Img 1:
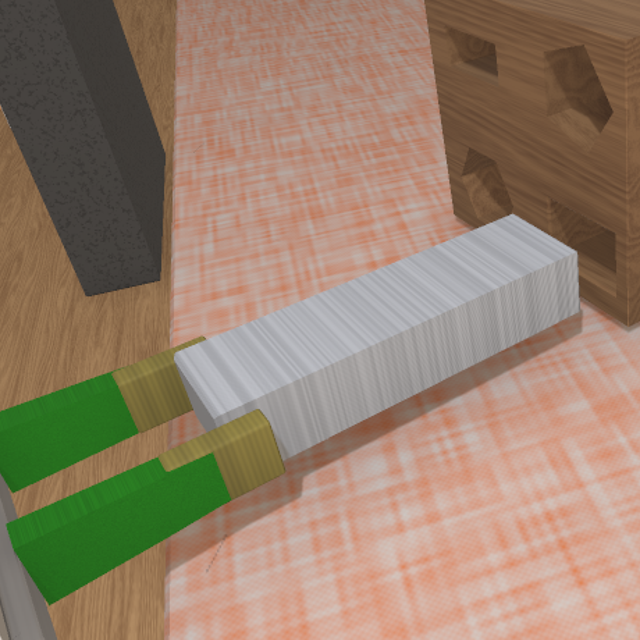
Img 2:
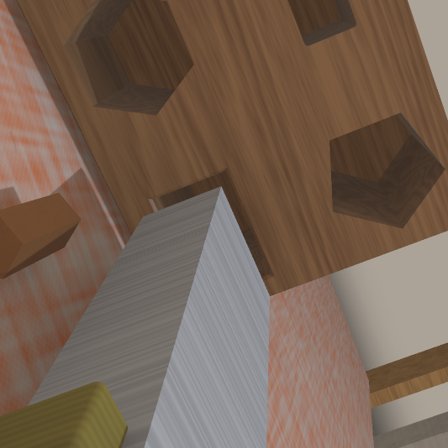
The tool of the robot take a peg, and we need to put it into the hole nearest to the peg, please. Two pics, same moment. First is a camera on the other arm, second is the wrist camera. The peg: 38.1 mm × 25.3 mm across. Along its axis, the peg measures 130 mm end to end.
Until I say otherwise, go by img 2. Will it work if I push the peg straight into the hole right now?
Yes. It's lined up and straight, so slide it straight in.
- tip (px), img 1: (548, 260)
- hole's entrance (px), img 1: (580, 245)
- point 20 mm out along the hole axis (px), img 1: (538, 265)
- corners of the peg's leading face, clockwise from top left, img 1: (517, 216), (577, 252), (580, 306), (522, 268)
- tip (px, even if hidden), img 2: (207, 255)
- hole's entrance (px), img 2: (212, 238)
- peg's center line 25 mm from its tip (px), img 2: (199, 289)
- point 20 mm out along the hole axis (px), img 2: (206, 261)
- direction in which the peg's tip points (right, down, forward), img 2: [0.00, -0.28, 0.96]
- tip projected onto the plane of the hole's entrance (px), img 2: (212, 238)
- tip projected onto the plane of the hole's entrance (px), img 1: (580, 245)
